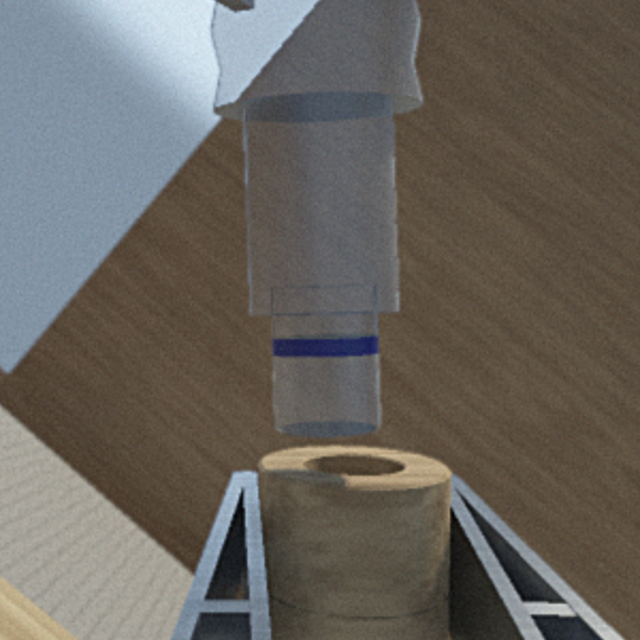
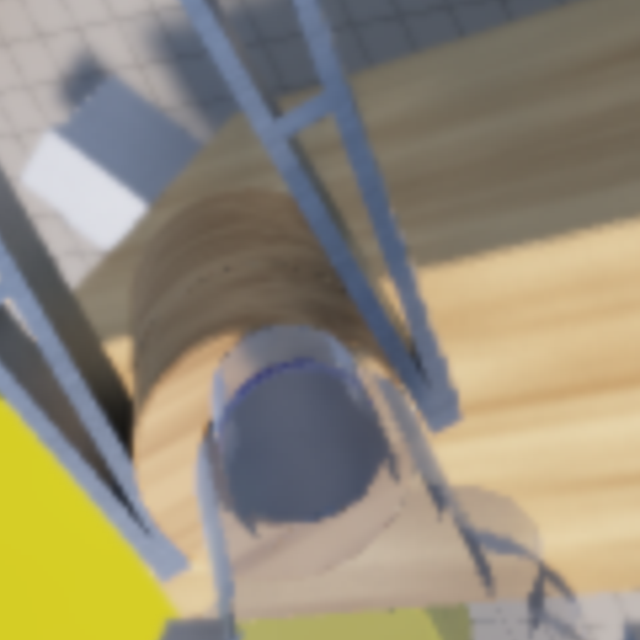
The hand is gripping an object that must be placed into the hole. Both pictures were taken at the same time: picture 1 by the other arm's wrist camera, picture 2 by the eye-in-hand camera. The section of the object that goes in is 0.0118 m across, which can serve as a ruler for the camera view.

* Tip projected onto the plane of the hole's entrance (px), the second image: (280, 368)
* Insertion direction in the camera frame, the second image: [-0.01, -0.30, 0.95]
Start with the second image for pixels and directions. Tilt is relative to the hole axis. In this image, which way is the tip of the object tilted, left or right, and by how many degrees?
Left, 3 degrees
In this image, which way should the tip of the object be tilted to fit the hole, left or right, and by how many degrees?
Right, 3 degrees
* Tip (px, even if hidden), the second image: (285, 394)
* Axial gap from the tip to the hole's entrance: 5.3 mm
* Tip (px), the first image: (327, 428)
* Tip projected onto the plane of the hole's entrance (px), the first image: (326, 475)
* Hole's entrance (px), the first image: (353, 463)
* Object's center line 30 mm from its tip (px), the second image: (345, 572)
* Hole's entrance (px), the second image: (276, 455)
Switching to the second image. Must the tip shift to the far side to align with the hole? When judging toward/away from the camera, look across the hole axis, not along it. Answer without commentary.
Yes
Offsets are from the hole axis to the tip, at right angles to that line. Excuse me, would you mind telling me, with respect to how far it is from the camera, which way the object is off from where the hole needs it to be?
Too near the camera
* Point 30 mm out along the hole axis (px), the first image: (356, 213)
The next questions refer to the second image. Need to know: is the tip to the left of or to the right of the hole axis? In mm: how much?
Right, 1.6 mm
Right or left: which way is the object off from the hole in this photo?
It's off to the right.
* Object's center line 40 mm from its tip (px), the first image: (316, 71)
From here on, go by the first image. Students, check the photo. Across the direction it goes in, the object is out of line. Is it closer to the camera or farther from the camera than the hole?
Closer
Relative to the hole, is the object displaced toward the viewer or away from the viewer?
Toward the viewer
